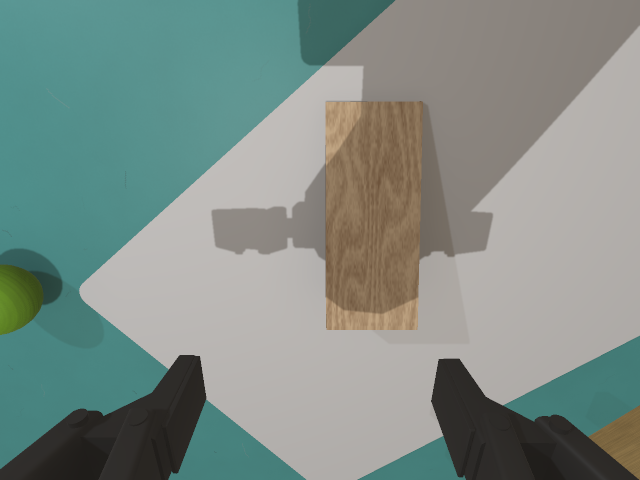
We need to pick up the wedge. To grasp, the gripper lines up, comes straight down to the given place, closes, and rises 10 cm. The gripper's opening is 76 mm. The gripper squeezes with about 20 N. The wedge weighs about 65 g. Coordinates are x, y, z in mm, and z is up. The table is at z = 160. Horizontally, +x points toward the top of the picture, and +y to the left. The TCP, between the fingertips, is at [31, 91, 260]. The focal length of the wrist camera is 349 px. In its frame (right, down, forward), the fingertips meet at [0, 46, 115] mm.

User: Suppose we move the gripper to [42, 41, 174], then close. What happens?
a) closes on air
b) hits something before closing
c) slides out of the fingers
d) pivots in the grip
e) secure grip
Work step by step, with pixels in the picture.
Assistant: Open fingertips: [342, 244] and [482, 245]
Their height above the table: 14 mm
Way in: a finger hits the wedge at [339, 270].
Answer: b
